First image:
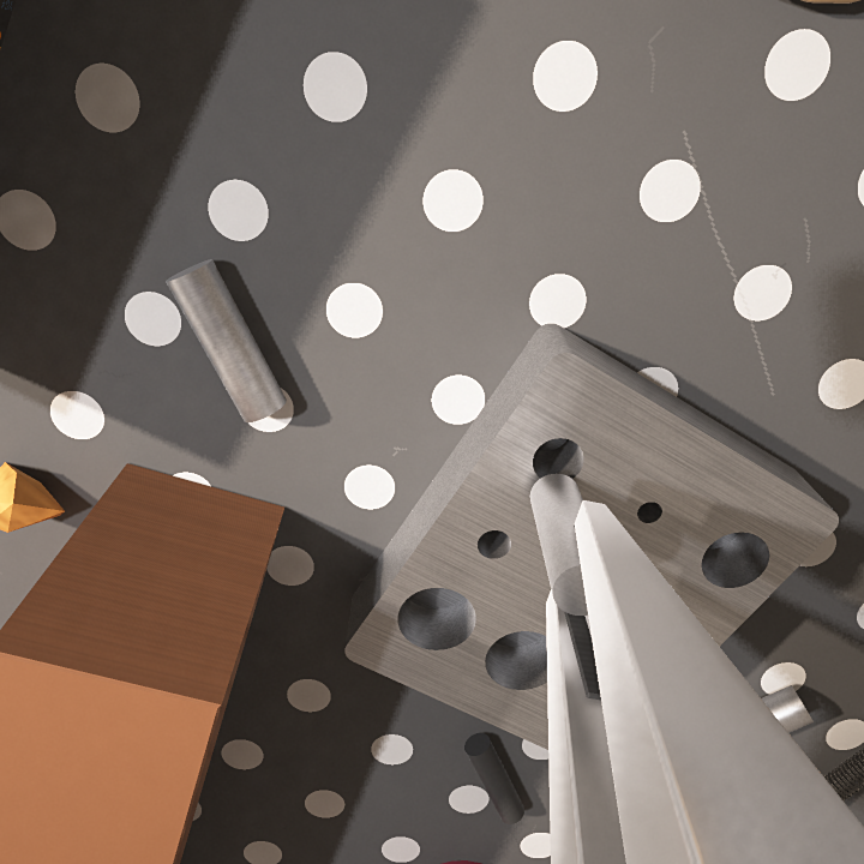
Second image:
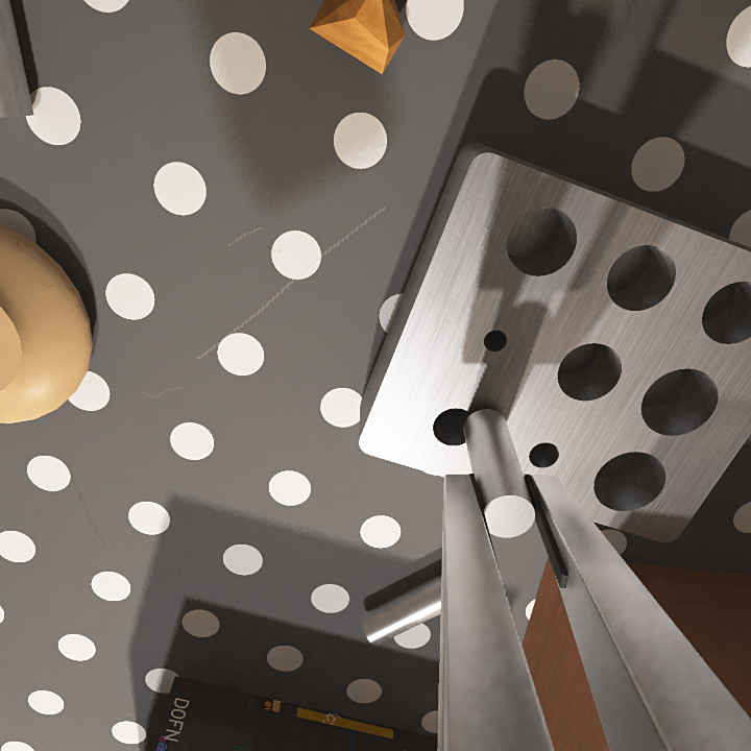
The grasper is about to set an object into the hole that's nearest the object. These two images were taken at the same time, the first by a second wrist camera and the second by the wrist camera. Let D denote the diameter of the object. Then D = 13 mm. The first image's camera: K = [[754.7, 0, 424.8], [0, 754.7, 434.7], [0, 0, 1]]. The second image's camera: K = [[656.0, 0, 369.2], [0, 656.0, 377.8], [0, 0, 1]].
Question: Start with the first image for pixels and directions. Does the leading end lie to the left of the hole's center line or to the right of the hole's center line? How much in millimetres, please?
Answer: Left, 3.6 mm
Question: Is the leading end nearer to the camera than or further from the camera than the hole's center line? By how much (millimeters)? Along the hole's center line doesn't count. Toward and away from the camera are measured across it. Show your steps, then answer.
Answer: The first image: leading end at [554, 495], hole at [558, 461]
The second image: leading end at [485, 427], hole at [454, 427]
Let g be the gap along the axis, d the offset away from the first image's camera, and s the offset to the right in the first image
s ≈ -3.6 mm
In the first image it looks 8.3 mm out along the axis: 0.49 g + 0.87 d + 0.02 s = 8.3
In the second image it looks 2.2 mm out along the axis: 0.51 g - 0.25 d - 0.82 s = 2.2
Solving: g = 2.5 mm, d = 8.2 mm
Answer: Further, 8.2 mm
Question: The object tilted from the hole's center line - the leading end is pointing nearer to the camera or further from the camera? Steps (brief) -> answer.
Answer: If it were straight, the object would be seen about 32° from end-on
It's seen about 30° from end-on
Its tail end leans 32 - 30 = 2° nearer to the camera, so its leading end points further from the camera
Answer: Further
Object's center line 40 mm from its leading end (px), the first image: [581, 584]
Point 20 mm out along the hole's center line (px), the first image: [571, 500]
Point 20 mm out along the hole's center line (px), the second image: [463, 463]
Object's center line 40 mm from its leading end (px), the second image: [506, 511]
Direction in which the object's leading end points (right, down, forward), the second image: [0.02, -0.45, 0.89]
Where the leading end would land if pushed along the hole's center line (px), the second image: [483, 423]
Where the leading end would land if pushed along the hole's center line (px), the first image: [553, 491]
